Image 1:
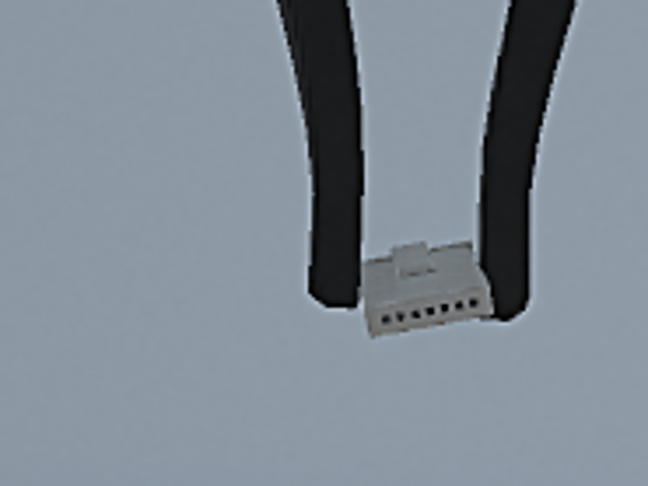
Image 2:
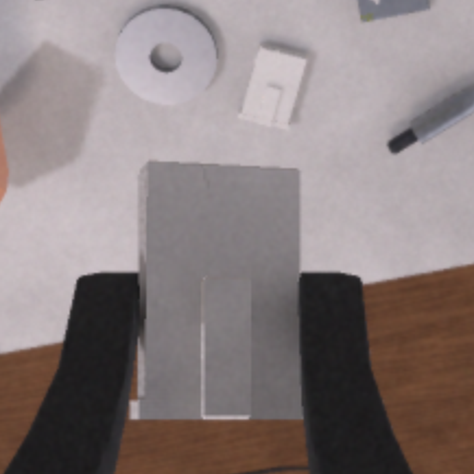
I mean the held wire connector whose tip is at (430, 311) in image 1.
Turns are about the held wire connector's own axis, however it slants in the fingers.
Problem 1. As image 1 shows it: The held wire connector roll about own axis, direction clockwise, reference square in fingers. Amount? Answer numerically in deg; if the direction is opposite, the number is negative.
-16
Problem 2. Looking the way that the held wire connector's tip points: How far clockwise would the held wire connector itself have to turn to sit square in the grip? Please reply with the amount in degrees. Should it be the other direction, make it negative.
-16
